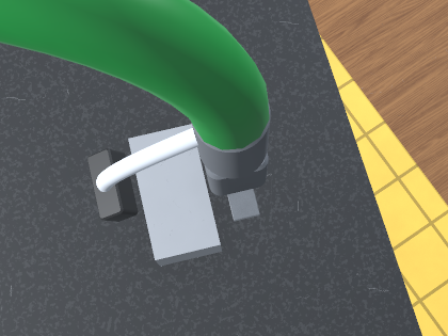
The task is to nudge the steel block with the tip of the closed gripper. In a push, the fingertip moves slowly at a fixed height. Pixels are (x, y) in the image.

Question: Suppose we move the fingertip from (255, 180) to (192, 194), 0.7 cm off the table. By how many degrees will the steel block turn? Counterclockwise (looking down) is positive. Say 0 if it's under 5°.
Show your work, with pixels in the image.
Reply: In the image, it goes mostly left.
The center of mass is at (175, 195).
The push's line passes through the center of mass.
Pushing left, through the center of mass, slides it with almost no turn.
Answer: 0
